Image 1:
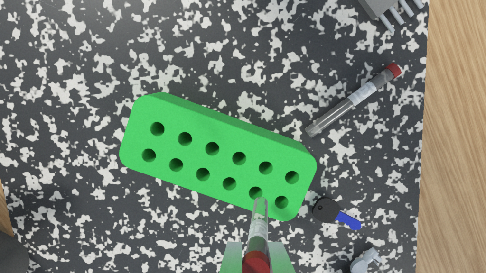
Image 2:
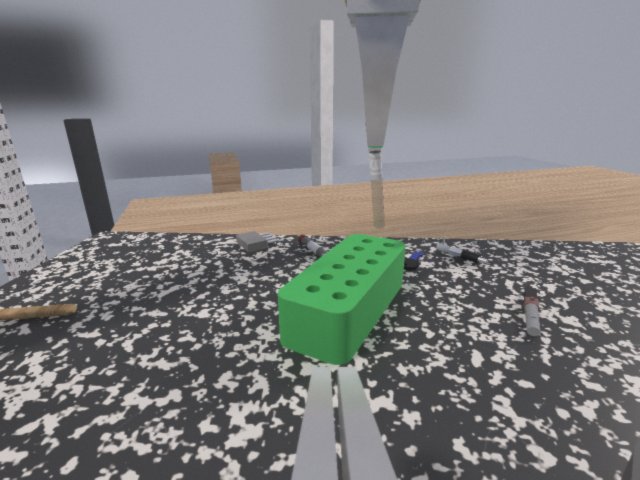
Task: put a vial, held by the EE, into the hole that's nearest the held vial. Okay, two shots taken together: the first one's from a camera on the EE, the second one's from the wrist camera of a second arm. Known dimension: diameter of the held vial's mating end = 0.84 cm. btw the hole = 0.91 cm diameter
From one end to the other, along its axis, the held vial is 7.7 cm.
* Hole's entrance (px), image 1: (255, 193)
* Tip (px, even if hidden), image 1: (261, 203)
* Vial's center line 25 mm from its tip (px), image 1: (259, 218)
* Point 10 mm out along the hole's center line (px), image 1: (256, 199)
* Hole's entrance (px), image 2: (380, 252)
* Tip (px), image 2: (379, 226)
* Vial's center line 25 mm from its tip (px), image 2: (377, 195)
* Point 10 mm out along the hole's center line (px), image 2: (381, 240)
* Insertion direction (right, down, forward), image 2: [0.00, 0.93, 0.37]
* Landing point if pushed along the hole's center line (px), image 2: (377, 251)
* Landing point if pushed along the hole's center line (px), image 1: (259, 190)

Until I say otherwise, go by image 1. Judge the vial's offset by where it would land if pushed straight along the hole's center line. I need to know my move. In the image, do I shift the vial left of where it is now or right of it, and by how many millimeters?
Left of it, 2.6 mm

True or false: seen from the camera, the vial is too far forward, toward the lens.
True

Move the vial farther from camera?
Yes

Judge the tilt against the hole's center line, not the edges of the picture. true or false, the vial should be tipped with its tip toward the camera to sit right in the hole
true

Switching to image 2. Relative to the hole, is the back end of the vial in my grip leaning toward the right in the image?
No

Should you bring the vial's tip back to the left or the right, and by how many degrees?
The left, 6.0°
